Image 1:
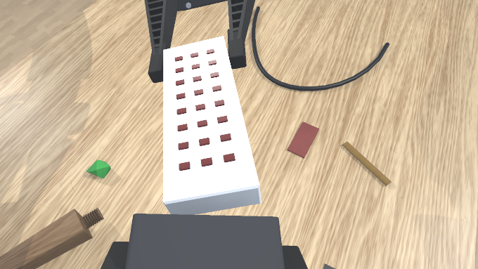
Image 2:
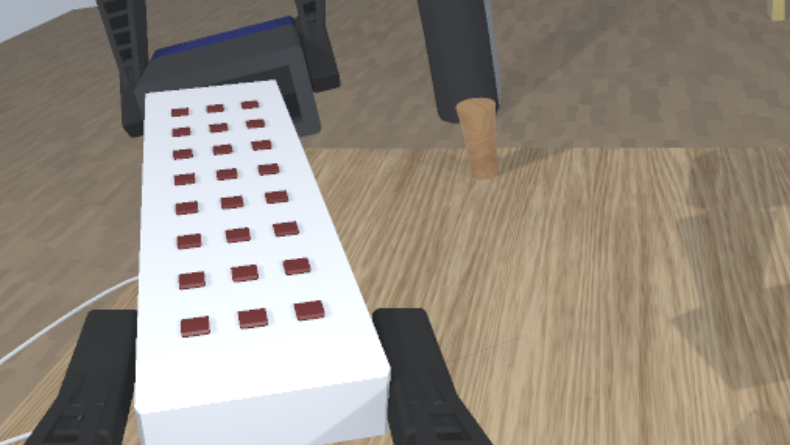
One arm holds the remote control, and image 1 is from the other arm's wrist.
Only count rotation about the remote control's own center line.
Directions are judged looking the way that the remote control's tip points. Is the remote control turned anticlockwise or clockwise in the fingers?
anticlockwise
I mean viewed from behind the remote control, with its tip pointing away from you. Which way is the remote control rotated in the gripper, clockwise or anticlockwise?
anticlockwise
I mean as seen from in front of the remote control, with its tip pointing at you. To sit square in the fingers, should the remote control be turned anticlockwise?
yes
